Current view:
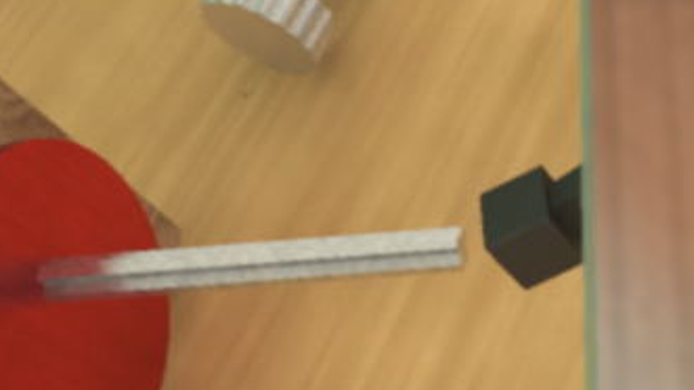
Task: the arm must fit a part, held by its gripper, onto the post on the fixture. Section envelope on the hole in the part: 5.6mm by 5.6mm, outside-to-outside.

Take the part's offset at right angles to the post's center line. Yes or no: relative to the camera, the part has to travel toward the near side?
No
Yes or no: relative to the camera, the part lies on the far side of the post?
No
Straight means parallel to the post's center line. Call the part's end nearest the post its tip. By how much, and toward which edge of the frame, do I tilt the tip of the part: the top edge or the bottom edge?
20° toward the top edge
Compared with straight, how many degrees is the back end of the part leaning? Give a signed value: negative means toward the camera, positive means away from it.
-8°
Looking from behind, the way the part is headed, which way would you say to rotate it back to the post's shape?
Counterclockwise.
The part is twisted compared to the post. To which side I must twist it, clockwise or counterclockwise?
Counterclockwise
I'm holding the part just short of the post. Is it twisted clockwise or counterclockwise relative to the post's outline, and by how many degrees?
Clockwise, 15 degrees.
